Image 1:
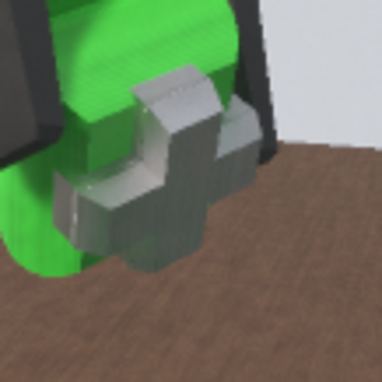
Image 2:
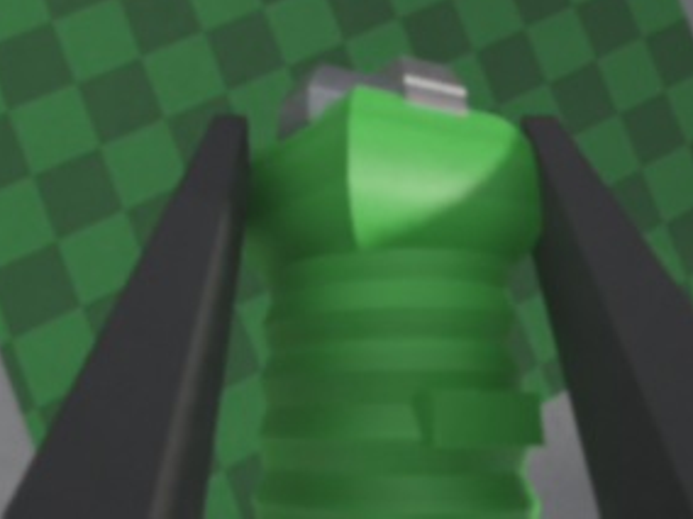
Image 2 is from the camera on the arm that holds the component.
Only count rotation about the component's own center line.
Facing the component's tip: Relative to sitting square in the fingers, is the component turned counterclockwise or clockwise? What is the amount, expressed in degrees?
Counterclockwise, 30°
